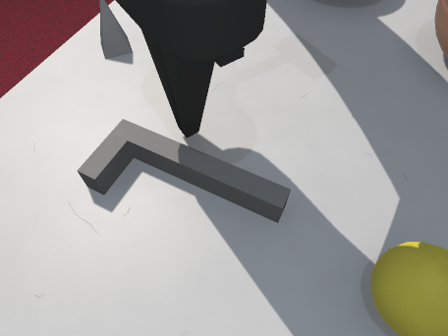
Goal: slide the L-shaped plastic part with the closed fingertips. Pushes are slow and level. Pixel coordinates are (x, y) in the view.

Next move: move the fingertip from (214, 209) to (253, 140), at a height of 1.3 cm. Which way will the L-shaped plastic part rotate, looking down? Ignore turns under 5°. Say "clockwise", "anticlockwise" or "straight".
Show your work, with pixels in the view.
In the view, it goes mostly up.
The center of mass is at (177, 167).
The push's line passes right of the center of mass.
Pushing up, right of the center of mass, turns it counterclockwise.
Answer: anticlockwise
